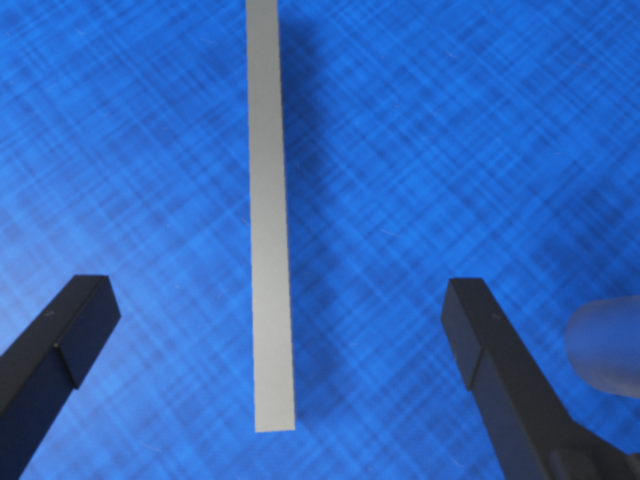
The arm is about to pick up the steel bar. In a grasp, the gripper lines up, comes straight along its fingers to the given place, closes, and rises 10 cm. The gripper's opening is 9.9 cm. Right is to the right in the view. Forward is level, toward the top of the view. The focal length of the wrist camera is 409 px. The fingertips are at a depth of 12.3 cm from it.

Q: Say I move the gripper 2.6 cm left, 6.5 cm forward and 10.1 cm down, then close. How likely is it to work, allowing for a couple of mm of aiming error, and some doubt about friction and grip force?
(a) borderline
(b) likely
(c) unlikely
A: b

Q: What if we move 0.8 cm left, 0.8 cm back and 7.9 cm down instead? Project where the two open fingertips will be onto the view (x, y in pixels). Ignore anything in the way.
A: (174, 328) and (378, 329)

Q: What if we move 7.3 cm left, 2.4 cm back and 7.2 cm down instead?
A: (22, 363) and (240, 364)

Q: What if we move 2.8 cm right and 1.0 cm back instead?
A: (208, 330) and (540, 332)

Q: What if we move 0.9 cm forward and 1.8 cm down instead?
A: (143, 276) and (426, 278)

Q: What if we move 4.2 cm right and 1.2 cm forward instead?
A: (257, 258) and (576, 261)

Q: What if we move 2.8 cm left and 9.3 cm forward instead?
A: (64, 30) and (346, 35)

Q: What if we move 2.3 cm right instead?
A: (194, 296) and (520, 298)

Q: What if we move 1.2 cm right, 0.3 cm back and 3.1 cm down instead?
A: (186, 311) and (449, 313)
